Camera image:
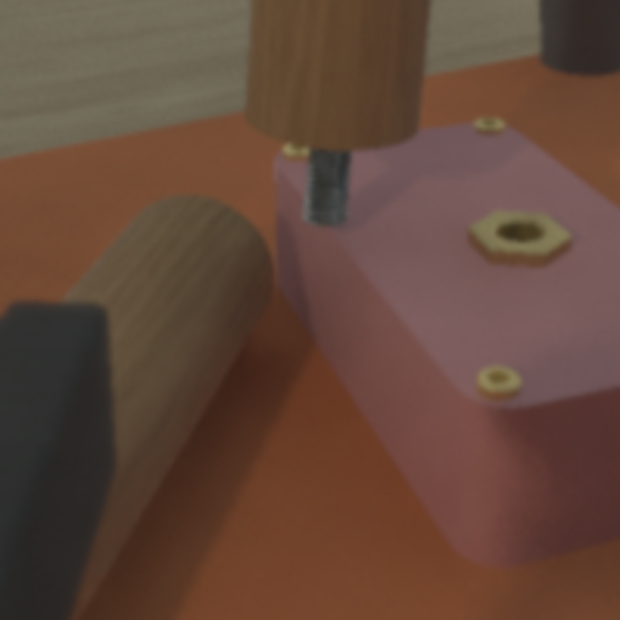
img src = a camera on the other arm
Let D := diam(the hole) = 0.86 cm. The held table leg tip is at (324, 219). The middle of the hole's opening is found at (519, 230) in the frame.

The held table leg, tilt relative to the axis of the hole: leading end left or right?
left

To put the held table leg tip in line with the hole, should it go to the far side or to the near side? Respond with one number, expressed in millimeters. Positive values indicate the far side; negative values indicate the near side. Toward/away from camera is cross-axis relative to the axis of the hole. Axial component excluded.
-1.5

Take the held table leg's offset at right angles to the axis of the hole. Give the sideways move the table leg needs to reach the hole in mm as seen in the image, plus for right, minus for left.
+34.5 mm
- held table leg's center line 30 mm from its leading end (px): (337, 58)
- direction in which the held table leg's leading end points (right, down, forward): [-0.09, 0.94, 0.33]

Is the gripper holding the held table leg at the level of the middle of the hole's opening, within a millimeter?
yes
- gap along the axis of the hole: 0.4 mm
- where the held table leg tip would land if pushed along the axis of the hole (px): (324, 221)
